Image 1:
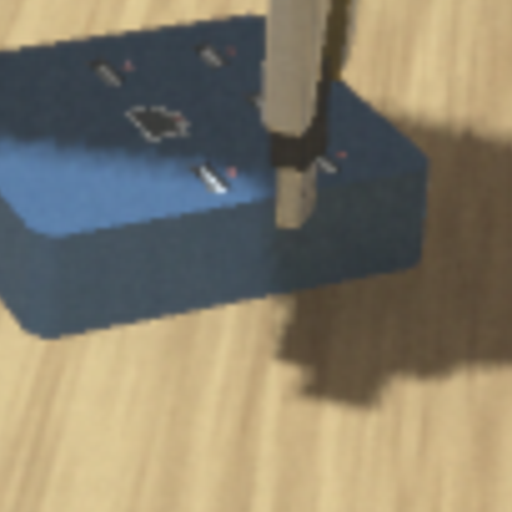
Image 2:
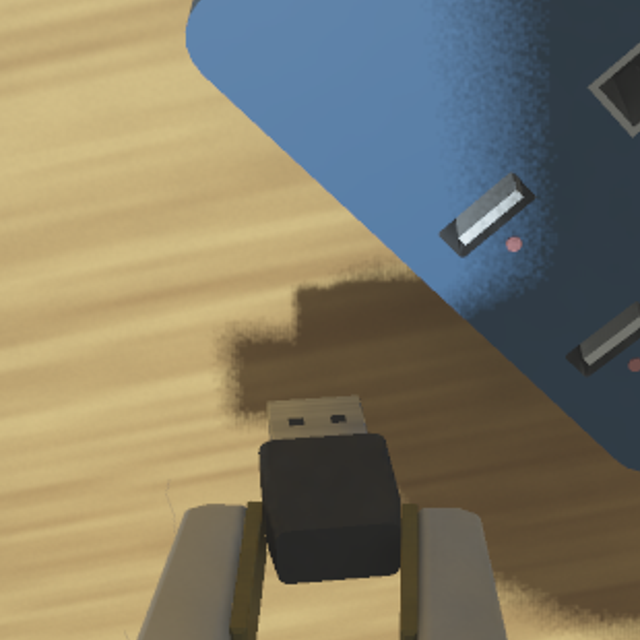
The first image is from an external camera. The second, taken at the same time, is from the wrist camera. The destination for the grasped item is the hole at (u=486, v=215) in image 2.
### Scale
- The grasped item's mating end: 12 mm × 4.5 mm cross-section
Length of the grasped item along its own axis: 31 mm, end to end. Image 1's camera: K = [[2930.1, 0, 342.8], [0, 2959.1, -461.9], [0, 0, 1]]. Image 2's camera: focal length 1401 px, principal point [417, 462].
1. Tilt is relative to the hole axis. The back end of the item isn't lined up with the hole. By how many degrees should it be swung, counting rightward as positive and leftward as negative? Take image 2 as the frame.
-6°
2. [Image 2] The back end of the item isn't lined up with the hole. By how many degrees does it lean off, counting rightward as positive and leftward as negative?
+6°
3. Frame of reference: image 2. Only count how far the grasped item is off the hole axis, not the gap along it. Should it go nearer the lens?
Yes
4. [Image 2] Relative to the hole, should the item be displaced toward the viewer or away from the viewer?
Toward the viewer
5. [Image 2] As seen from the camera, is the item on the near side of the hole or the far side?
far
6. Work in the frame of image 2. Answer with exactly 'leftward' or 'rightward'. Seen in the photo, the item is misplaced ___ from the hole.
leftward
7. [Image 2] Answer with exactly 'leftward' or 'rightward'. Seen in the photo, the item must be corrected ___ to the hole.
rightward
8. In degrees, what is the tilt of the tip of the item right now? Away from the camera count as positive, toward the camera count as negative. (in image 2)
+3°
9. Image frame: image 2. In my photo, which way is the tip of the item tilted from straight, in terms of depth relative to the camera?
Away from the camera
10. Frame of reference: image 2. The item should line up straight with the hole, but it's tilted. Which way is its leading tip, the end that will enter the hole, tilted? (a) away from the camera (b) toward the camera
a
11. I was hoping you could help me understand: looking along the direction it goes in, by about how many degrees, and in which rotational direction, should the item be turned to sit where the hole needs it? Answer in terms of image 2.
44° counterclockwise
